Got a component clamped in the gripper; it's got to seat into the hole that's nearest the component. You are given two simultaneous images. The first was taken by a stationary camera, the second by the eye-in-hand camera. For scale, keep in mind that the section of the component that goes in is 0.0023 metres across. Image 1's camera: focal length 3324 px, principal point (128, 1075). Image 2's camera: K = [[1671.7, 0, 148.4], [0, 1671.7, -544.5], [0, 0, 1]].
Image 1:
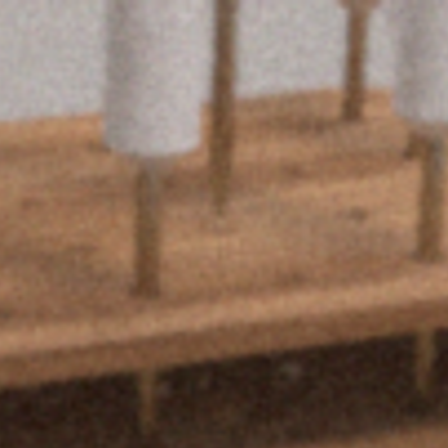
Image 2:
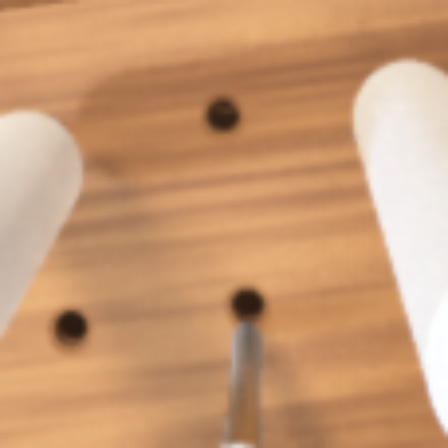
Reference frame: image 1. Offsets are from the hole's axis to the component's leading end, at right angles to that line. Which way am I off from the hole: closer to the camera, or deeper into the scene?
Deeper into the scene.

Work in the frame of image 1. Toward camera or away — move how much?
1.1 mm toward the camera.

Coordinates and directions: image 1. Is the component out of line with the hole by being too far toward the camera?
No
